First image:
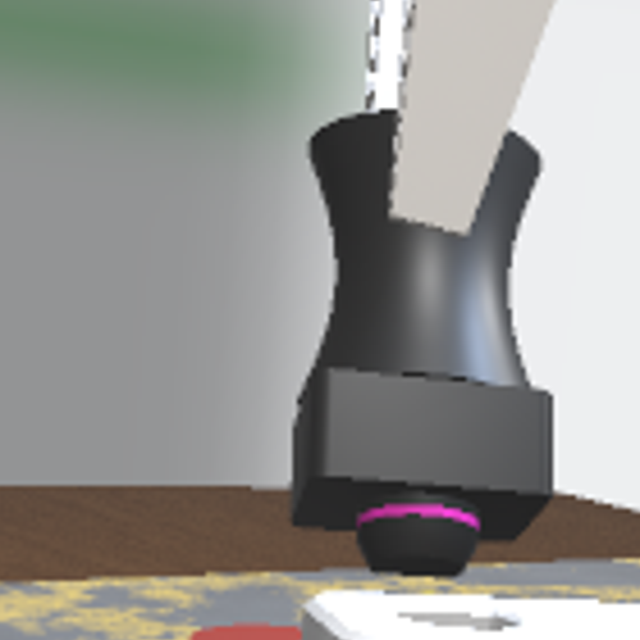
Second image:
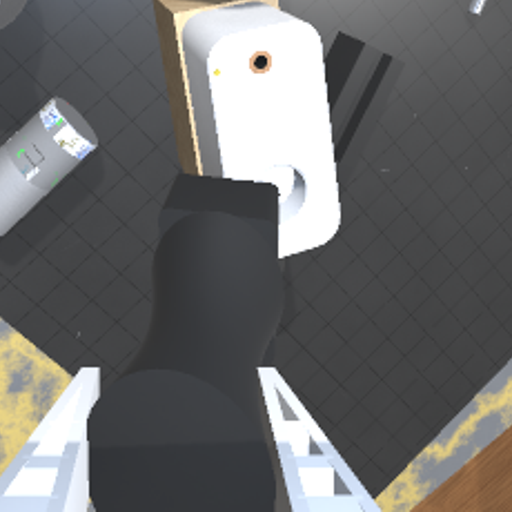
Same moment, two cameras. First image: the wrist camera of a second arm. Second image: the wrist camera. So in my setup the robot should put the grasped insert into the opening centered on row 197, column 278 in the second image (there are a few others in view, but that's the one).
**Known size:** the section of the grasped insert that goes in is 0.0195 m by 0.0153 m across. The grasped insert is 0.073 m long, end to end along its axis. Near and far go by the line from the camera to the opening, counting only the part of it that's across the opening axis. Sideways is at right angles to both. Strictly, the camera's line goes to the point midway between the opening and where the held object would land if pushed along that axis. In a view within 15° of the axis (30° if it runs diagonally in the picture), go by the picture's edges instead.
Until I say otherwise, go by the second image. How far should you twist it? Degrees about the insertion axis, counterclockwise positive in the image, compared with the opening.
+9

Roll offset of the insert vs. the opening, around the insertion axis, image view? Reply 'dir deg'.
cw 9

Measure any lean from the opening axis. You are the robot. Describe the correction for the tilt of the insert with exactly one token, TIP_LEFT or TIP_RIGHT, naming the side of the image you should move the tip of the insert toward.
TIP_LEFT

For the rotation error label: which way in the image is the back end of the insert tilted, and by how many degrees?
Left, 22°

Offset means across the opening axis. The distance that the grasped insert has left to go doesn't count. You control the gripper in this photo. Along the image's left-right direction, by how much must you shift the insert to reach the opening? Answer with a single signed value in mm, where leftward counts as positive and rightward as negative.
-16 mm

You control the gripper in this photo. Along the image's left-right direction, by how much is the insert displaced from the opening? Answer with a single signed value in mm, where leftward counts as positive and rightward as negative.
+16 mm

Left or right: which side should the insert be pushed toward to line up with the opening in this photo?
right
